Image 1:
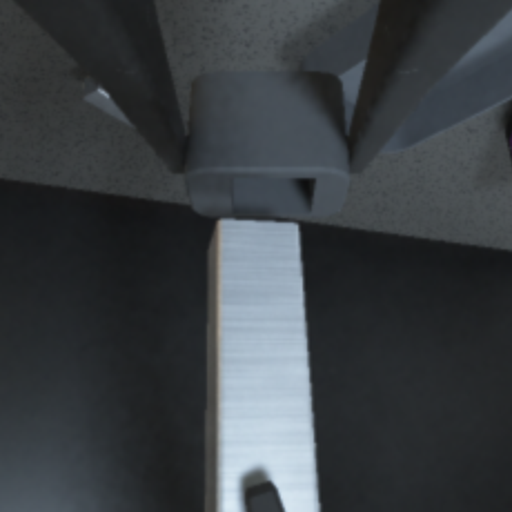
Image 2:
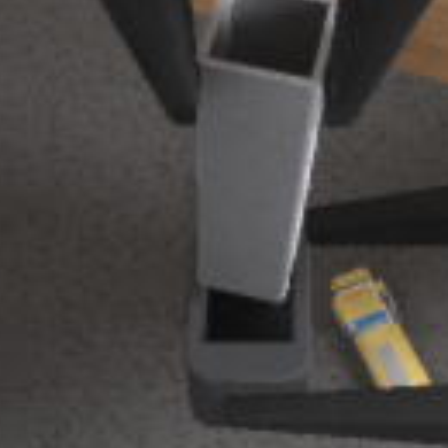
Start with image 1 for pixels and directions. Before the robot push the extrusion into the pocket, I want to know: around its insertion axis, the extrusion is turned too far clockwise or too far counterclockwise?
Too far clockwise
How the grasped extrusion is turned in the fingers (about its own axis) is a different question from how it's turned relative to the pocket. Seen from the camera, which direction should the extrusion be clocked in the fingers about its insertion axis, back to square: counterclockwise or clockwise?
counterclockwise
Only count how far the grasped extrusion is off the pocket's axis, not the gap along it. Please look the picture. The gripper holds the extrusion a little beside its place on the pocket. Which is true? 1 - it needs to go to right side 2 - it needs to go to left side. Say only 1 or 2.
1
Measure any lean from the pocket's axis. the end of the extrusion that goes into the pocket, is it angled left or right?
left
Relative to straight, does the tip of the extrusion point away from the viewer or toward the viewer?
away
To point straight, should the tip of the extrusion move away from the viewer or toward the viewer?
toward
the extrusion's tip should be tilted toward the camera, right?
yes
